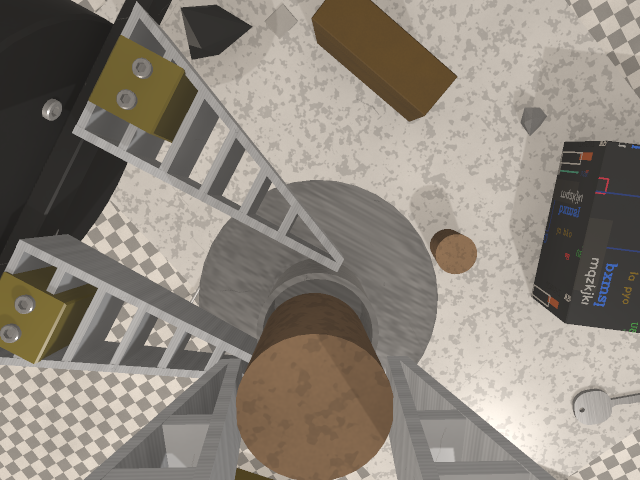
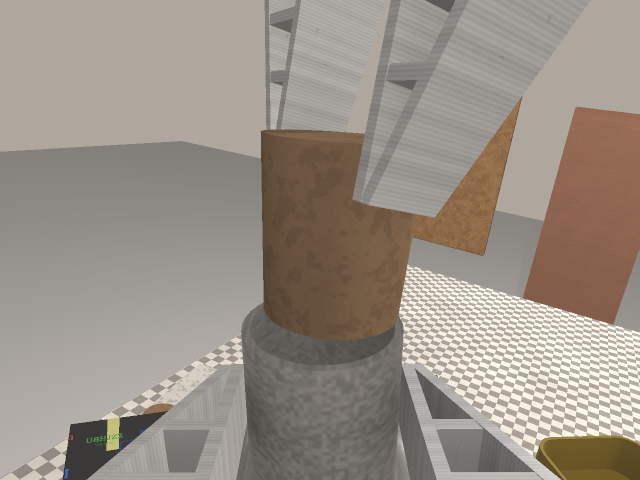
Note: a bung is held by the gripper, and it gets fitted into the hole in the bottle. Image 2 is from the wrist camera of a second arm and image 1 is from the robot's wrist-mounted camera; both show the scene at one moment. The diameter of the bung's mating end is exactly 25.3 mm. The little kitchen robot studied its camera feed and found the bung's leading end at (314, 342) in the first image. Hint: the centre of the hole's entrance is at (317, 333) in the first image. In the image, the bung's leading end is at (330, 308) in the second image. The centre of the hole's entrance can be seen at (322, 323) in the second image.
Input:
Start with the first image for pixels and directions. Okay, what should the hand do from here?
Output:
Swing the bung's tail end 5° nearer to the camera, pivoting on its leading end. Move the bung 1 mm to the right and 1 mm nearer to the camera. Then slide it straight in.
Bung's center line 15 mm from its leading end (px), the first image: (314, 371)
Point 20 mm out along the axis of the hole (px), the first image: (316, 361)
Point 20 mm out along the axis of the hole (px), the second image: (322, 217)
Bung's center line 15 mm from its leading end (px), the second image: (337, 226)
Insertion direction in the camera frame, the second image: [0.00, 0.94, 0.33]
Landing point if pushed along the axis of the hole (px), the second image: (330, 324)
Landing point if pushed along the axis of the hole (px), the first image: (314, 338)
